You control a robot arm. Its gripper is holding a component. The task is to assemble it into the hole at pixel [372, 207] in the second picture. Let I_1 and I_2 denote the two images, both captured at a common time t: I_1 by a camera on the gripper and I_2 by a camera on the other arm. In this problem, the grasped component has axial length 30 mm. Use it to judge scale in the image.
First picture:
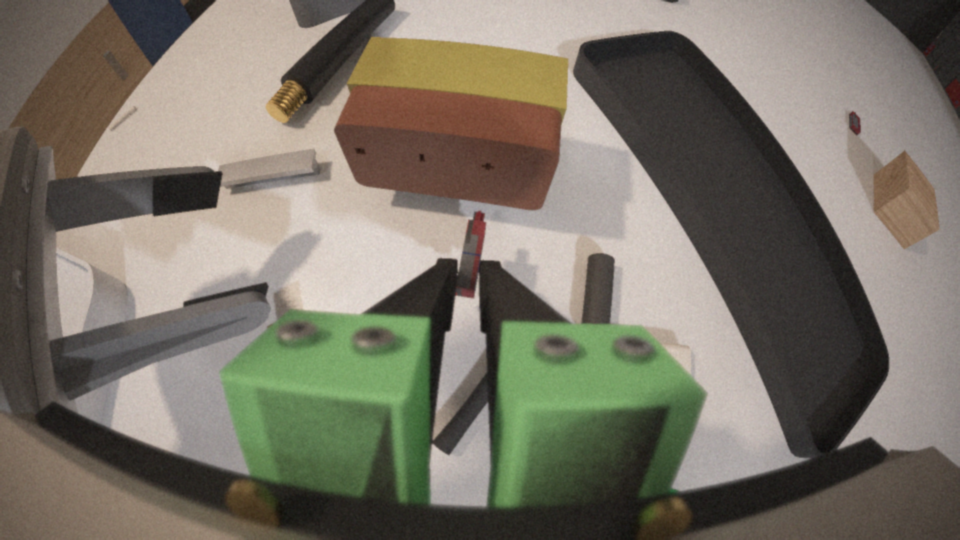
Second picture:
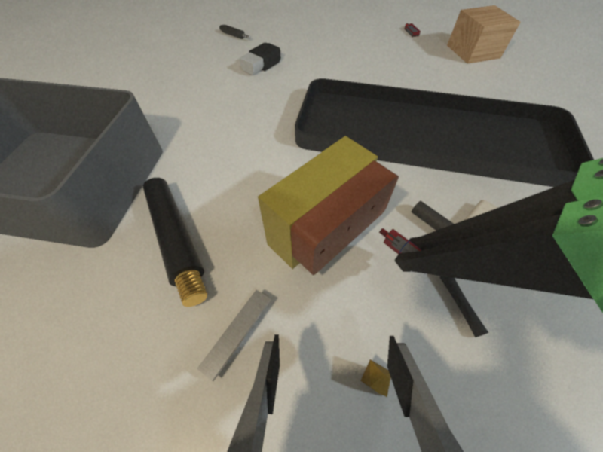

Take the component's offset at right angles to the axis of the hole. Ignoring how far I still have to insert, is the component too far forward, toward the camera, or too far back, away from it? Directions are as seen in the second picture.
It's too far back.

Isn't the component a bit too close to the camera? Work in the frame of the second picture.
No

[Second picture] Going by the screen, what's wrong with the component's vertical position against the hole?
It's low

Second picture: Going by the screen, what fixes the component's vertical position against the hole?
Bring it higher
